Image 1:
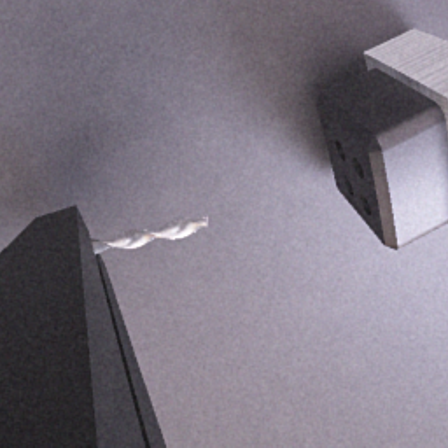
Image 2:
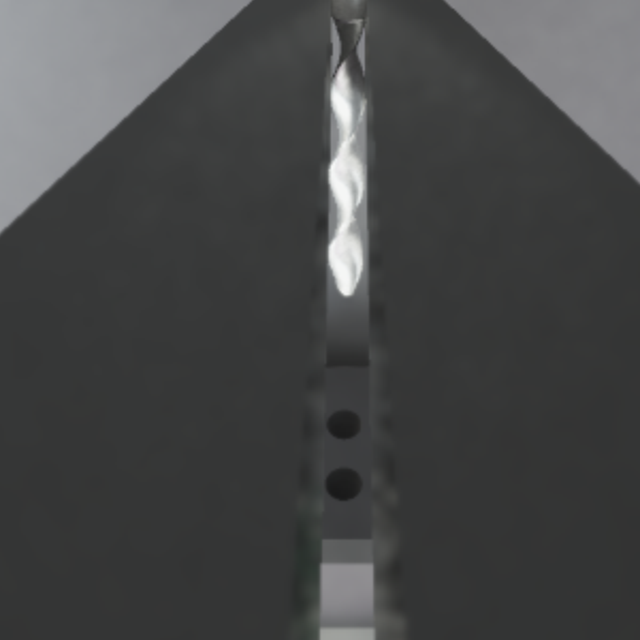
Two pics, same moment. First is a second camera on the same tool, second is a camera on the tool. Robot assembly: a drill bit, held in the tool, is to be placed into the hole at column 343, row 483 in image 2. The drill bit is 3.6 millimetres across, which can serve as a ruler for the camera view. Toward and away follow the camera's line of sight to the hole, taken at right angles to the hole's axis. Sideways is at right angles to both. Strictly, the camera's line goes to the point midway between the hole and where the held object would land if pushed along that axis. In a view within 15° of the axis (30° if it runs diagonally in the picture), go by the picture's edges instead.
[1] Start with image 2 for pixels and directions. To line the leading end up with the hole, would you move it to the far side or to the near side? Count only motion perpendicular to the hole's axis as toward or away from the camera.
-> near side
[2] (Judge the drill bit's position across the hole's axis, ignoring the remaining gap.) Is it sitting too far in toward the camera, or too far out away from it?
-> Too far out away from it
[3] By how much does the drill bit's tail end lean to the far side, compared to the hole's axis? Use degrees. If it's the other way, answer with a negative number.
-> 12
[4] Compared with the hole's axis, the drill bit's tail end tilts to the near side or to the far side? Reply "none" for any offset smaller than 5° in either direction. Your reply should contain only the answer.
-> far side
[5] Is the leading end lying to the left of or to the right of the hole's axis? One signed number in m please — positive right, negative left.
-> 0.0002
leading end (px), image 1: (207, 221)
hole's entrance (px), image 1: (358, 168)
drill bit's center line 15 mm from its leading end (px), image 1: (127, 239)
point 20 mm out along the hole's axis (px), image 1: (254, 213)
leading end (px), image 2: (345, 286)
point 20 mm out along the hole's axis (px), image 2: (343, 364)
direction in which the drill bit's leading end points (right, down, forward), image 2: [-0.02, 0.94, 0.34]
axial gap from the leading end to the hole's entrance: 0.0280 m
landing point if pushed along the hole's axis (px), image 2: (345, 460)
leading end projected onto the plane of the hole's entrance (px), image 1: (350, 160)
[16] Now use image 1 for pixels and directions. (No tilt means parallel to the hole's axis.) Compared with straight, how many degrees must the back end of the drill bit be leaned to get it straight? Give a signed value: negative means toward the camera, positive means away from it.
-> -10°
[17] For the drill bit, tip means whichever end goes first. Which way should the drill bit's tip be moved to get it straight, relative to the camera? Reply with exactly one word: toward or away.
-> away
